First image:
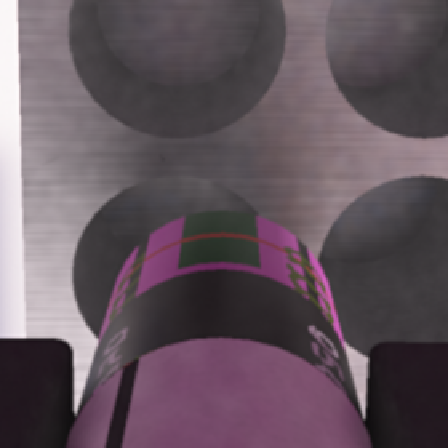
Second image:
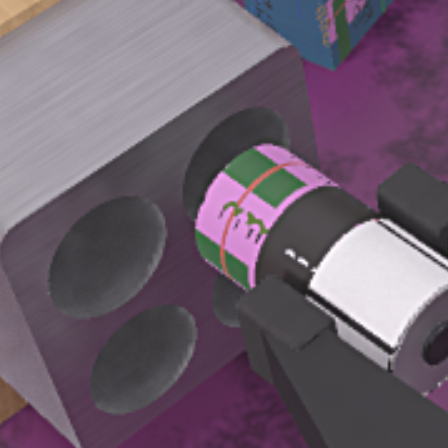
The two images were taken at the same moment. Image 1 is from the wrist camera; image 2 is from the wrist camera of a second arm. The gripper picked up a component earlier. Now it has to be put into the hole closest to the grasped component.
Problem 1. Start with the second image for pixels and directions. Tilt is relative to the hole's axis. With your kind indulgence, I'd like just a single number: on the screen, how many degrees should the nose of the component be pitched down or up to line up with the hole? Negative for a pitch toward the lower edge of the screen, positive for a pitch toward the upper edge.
+3°

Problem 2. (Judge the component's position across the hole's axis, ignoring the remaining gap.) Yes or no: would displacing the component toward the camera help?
No

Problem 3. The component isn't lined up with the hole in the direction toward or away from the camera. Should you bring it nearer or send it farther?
Farther

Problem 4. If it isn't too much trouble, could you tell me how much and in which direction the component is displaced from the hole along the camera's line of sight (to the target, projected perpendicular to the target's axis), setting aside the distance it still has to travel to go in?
3.1 mm toward the camera

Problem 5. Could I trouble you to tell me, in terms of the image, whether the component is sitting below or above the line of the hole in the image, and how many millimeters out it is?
Below, 4.5 mm

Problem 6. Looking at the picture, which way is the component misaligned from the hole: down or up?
Down

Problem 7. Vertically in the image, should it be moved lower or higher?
Higher
